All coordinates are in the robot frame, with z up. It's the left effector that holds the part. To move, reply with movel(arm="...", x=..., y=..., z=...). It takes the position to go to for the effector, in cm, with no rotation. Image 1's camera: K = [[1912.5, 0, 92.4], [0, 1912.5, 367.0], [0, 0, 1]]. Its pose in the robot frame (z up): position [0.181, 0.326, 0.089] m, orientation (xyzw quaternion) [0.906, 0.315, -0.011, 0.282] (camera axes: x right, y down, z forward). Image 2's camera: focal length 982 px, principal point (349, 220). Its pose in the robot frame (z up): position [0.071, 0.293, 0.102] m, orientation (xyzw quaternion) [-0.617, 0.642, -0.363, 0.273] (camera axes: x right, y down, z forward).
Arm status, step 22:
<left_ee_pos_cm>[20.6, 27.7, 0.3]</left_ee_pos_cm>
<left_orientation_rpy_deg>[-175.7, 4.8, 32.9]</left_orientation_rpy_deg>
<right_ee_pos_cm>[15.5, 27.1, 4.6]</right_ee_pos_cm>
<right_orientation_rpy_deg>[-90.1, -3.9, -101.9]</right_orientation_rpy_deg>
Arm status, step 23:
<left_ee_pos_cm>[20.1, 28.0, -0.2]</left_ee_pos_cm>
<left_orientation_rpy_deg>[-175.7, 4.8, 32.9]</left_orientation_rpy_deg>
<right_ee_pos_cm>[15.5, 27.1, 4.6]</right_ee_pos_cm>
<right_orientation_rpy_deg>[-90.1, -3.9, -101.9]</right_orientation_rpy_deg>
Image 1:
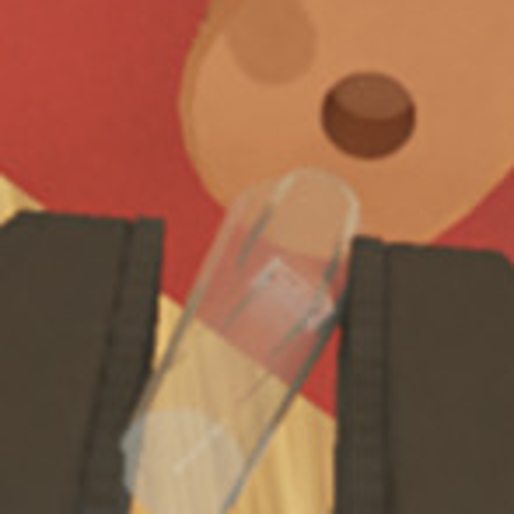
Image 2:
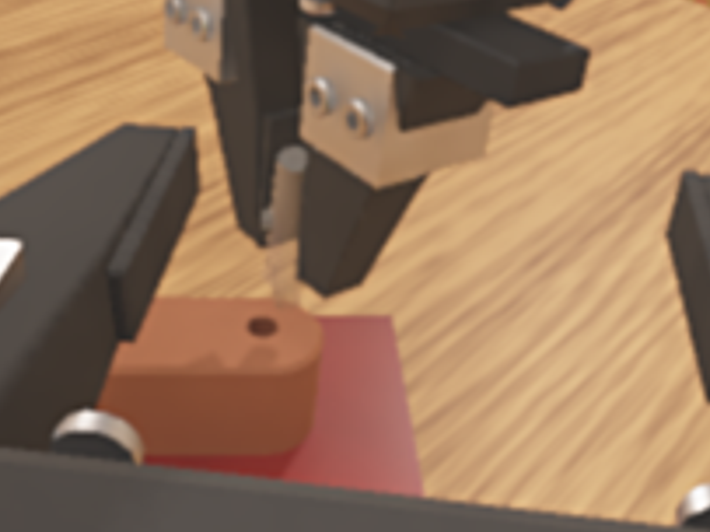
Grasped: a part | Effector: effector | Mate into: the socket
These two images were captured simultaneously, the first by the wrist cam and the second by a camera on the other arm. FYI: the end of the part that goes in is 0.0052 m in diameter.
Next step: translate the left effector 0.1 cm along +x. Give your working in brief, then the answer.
Now at [20.1, 28.0, -0.2]
Move by [0.1, 0.0, 0.0]
x: 20.1 + 0.1 = 20.2
y: 28.0 + 0.0 = 28.0
z: -0.2 + 0.0 = -0.2
So: movel(arm="left", x=20.2, y=28.0, z=-0.2)
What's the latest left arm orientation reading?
[-175.7, 4.8, 32.9]
